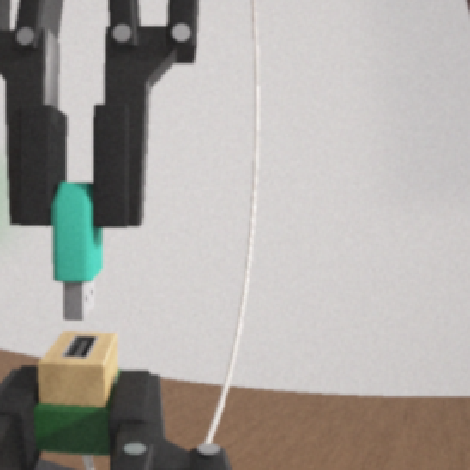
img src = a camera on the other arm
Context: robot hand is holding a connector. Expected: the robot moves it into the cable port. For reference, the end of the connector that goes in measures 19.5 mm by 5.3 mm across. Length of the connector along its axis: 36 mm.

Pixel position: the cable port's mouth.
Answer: [81, 346]
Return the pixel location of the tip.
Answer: [80, 312]
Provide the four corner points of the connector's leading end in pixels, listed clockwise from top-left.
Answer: [77, 304], [94, 305], [83, 321], [63, 320]
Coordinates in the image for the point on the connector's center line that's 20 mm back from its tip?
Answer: [79, 240]
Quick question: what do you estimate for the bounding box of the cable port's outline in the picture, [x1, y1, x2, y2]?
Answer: [63, 336, 96, 357]
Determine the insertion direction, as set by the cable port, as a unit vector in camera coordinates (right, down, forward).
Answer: [0.00, 1.00, -0.05]
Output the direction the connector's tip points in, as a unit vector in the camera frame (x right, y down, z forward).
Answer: [0.00, 1.00, -0.05]
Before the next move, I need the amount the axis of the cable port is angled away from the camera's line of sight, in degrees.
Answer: 73.0
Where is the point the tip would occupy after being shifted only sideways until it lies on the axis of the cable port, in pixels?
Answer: [80, 312]
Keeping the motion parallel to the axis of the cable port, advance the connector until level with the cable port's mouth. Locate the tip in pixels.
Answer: [81, 346]
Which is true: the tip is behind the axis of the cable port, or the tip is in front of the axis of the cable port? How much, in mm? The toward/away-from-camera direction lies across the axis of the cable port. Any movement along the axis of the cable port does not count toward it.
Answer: 0.0 mm
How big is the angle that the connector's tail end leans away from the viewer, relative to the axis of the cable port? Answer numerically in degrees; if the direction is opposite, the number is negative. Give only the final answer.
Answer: 0.0
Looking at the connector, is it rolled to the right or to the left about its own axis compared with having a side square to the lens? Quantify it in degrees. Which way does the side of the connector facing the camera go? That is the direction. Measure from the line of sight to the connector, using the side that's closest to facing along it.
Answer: 10.4° left
